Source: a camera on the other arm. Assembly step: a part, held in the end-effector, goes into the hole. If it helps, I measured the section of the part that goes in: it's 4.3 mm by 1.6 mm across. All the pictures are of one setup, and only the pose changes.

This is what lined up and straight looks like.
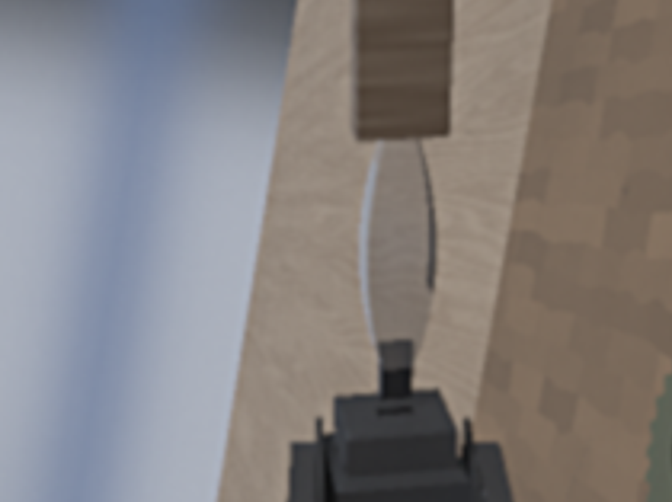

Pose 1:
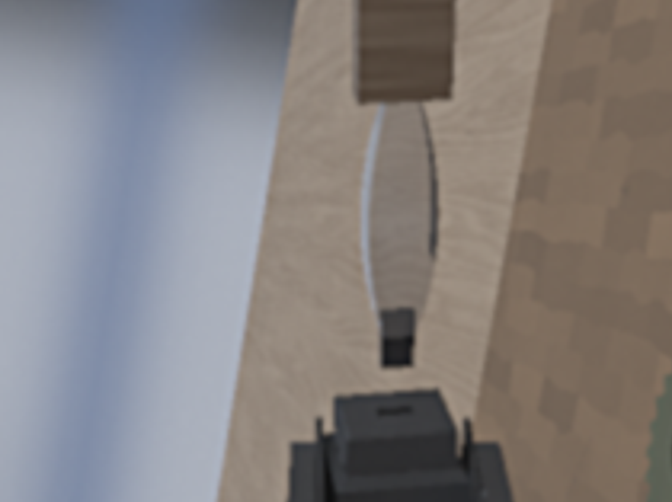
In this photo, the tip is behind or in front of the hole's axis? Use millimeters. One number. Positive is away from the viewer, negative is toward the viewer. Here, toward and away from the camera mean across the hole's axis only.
0.1
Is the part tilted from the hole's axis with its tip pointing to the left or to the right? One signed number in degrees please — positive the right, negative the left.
-0.1
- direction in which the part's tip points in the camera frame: [0.01, 0.89, 0.45]

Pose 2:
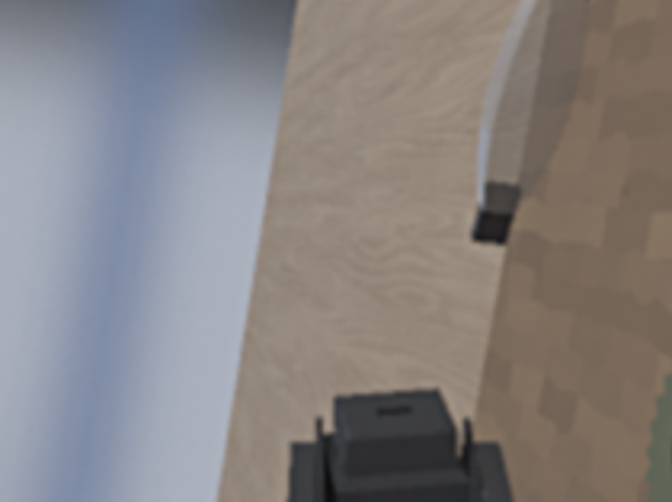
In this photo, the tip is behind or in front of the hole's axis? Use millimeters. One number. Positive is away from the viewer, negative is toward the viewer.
1.8
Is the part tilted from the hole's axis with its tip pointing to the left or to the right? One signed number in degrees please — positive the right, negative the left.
-11.6
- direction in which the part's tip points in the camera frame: [-0.18, 0.81, 0.56]

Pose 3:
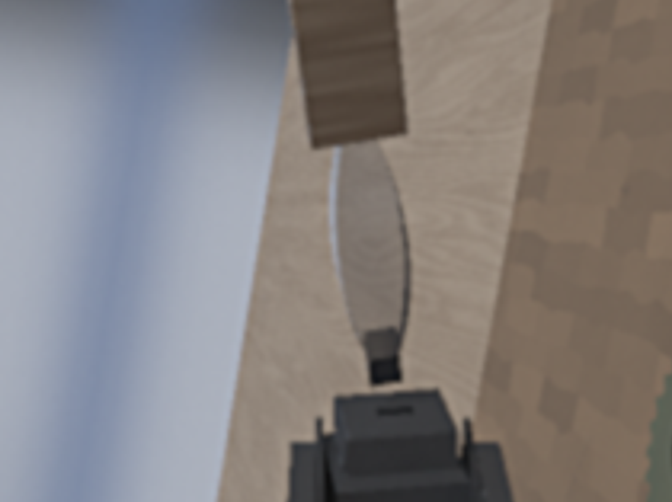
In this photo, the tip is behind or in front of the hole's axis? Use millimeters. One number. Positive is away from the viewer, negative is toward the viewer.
-0.3
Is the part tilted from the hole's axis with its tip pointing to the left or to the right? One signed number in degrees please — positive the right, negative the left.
5.9
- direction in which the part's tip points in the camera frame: [0.12, 0.81, 0.58]

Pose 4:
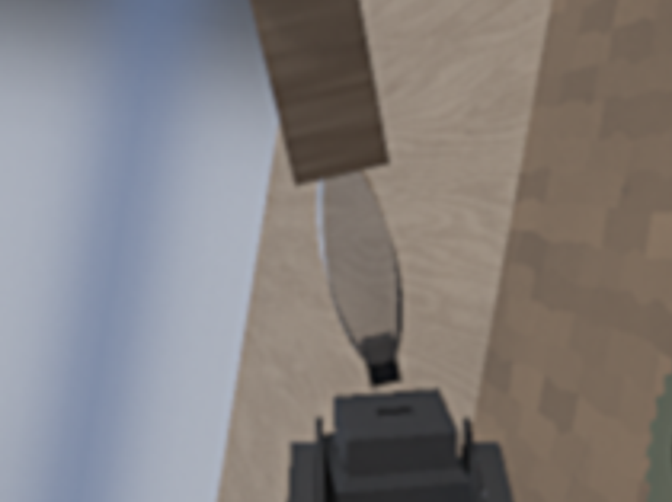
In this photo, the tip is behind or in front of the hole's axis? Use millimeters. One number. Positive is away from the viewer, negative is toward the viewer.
3.2
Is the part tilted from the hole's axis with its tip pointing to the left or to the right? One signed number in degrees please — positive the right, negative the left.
9.1
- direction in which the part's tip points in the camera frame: [0.18, 0.71, 0.68]

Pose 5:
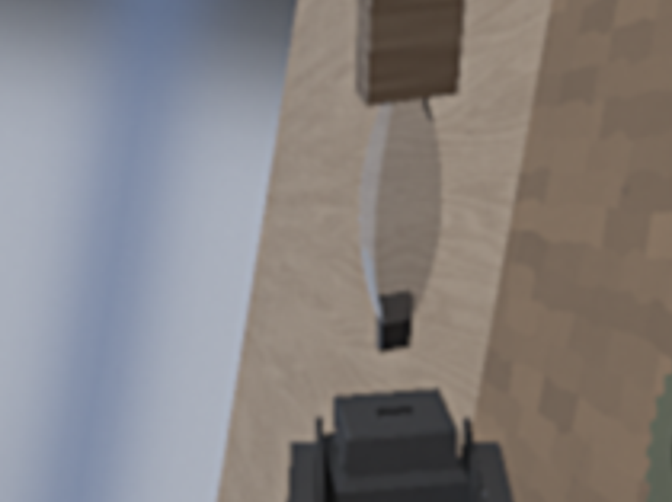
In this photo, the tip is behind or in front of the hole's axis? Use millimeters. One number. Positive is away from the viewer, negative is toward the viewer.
1.8
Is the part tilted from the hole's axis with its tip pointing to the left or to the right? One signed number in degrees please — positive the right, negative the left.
-1.7
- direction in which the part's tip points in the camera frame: [-0.01, 0.82, 0.58]

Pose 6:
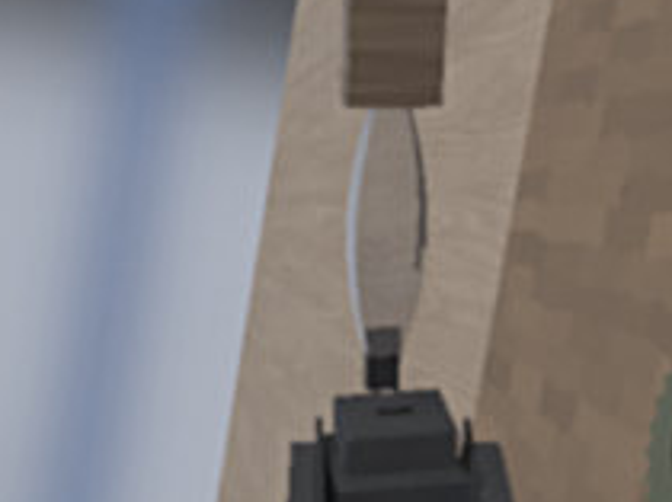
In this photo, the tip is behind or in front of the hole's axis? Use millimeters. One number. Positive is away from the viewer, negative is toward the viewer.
-5.8
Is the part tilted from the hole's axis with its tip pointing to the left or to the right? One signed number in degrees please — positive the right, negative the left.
-1.2
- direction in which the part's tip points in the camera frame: [-0.02, 0.94, 0.35]

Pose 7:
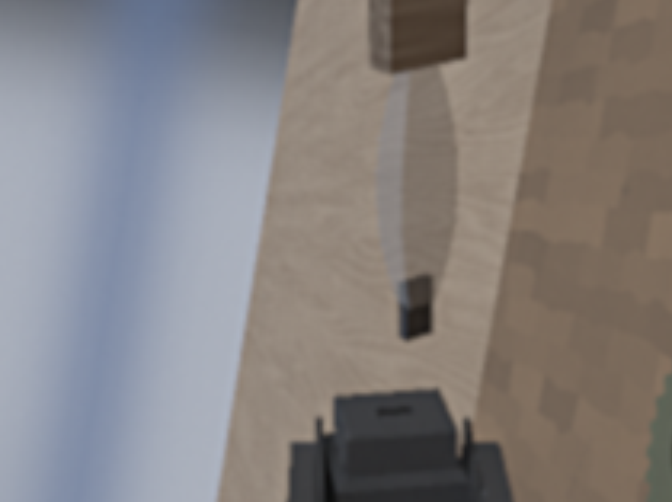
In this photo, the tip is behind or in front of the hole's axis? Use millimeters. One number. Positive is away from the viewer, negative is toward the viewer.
1.6
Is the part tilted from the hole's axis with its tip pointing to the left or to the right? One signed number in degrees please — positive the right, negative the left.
0.9
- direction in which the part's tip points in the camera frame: [0.03, 0.89, 0.45]
